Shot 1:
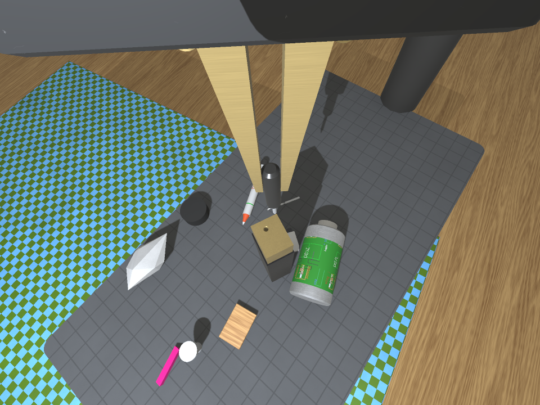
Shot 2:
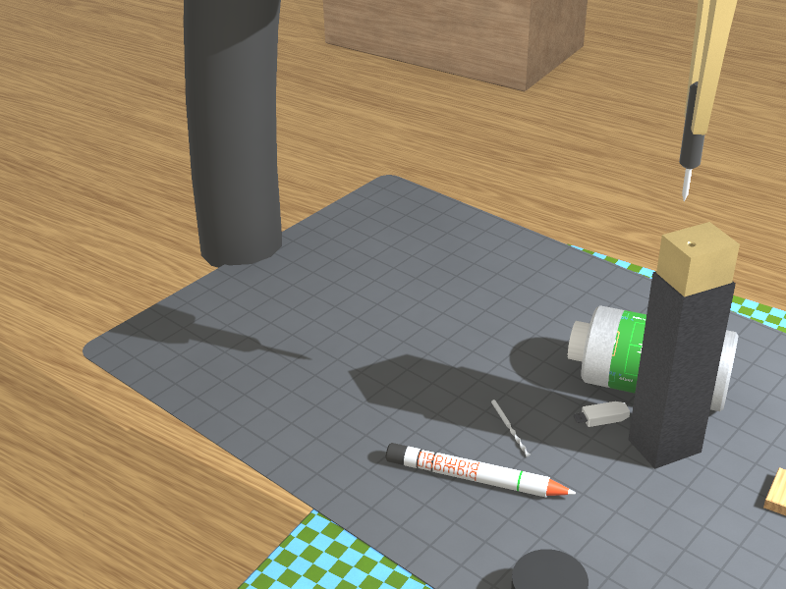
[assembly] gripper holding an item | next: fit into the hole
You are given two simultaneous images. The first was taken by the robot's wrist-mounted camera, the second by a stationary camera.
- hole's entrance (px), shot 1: (266, 228)
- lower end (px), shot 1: (275, 214)
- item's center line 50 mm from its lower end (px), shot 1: (271, 184)
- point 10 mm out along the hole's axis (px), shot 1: (265, 225)
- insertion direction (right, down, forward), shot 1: [0.04, 0.40, 0.91]
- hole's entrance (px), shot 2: (691, 244)
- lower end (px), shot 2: (684, 201)
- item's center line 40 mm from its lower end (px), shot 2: (693, 135)
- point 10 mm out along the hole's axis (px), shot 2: (694, 228)
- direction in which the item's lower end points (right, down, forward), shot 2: [0.03, 0.81, 0.59]
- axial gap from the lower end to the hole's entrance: 22.0 mm
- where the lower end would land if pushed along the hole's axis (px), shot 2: (678, 235)
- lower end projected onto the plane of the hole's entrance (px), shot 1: (275, 222)
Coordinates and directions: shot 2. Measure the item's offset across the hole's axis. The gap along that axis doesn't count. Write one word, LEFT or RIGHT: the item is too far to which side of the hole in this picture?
LEFT
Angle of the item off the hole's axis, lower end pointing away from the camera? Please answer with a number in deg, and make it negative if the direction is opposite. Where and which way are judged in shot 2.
1
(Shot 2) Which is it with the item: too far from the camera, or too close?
Too far from the camera, 6.9 mm.
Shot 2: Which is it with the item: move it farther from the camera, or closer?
Move it closer to the camera, 6.9 mm.
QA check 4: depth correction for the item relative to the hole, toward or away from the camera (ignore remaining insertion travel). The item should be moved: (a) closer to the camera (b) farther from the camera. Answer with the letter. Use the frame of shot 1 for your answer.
a
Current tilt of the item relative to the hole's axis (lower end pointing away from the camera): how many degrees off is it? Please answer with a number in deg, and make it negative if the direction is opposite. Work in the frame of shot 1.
-1
